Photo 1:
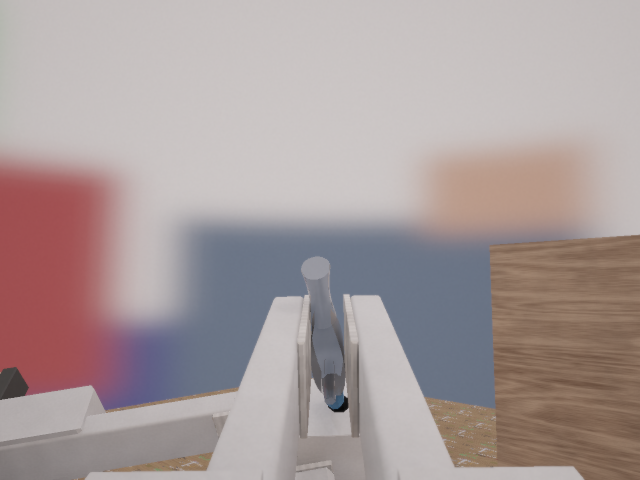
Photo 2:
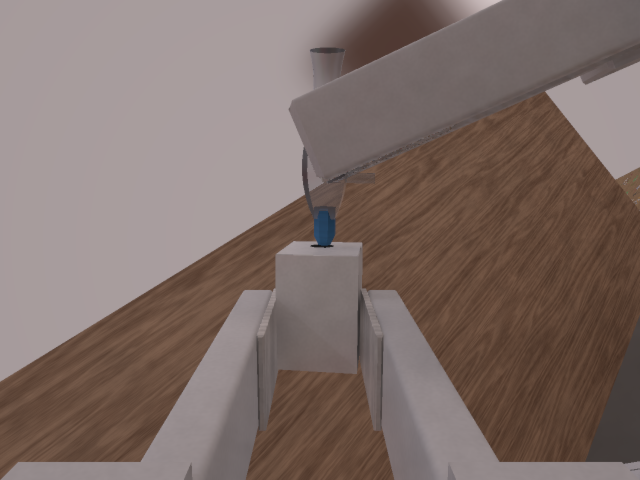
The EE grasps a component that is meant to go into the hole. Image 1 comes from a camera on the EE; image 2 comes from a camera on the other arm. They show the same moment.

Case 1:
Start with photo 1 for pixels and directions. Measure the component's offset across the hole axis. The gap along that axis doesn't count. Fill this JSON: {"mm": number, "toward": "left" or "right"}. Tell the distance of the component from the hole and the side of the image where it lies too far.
{"mm": 1.1, "toward": "left"}

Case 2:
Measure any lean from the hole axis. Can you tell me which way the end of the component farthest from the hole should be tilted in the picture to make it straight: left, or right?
Right

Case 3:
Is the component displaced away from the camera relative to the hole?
No
